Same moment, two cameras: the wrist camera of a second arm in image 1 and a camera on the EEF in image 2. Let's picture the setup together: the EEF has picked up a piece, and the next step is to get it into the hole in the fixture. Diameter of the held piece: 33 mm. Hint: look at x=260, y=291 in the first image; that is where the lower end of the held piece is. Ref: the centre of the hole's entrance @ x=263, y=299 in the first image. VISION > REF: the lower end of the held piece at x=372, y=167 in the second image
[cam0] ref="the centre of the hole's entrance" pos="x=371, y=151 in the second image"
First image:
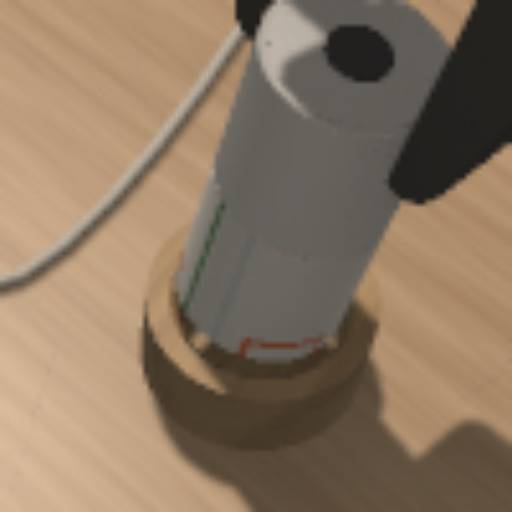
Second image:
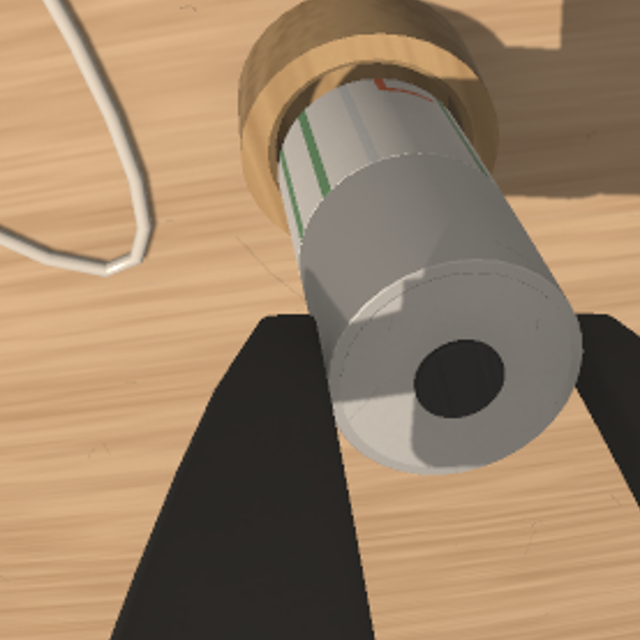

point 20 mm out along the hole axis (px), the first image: x=276, y=237
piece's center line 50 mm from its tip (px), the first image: x=337, y=105
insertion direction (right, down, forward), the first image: [0.00, 0.39, 0.92]
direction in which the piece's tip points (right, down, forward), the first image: [-0.14, 0.44, 0.89]
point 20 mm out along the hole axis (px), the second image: x=387, y=218
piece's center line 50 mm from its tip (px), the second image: x=439, y=327
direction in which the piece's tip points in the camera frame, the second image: [-0.04, -0.56, 0.83]
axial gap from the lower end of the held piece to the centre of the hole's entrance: 4 mm
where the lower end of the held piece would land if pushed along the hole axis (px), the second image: x=370, y=156
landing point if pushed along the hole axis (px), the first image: x=258, y=301
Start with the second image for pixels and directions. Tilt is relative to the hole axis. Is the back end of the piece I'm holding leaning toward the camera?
Yes.
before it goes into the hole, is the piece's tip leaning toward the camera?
no
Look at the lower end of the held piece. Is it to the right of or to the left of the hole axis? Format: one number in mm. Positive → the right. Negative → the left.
0
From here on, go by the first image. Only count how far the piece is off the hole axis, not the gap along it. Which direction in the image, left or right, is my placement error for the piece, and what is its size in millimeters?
Left, 1 mm
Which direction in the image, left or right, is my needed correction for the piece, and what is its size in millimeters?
Right, 1 mm
